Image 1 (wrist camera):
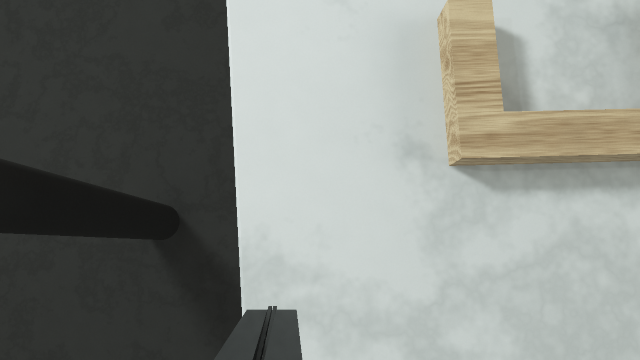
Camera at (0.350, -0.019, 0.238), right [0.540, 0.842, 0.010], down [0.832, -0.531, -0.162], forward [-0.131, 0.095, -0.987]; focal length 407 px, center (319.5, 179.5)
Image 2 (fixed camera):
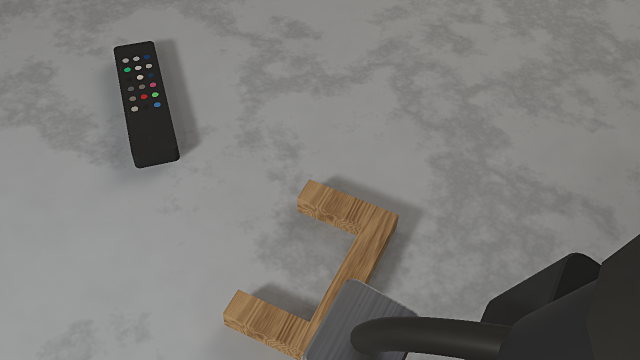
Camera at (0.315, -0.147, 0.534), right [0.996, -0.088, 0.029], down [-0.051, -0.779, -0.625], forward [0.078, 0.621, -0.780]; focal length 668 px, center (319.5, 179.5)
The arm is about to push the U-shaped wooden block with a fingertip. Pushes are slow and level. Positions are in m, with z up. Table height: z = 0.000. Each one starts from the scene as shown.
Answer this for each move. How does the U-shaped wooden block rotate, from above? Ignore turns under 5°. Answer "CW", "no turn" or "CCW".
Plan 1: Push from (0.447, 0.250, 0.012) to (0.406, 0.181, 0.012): CW
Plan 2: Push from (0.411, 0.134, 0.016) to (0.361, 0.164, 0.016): no turn
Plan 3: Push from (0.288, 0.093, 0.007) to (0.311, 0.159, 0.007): CW
